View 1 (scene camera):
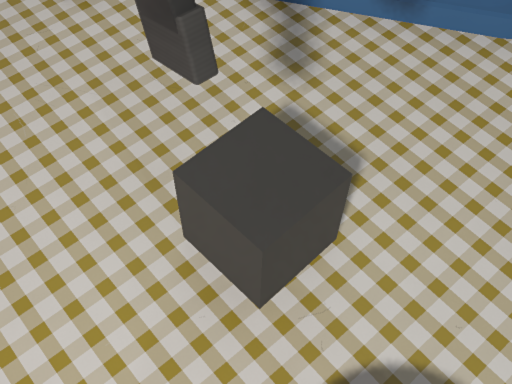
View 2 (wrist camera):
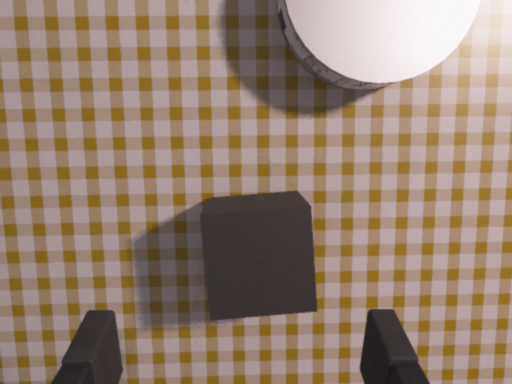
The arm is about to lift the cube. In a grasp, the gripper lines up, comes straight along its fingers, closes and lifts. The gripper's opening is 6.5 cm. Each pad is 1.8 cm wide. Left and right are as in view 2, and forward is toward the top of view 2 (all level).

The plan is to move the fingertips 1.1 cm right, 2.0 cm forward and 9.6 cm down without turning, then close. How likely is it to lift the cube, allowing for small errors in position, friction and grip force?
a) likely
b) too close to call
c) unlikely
a
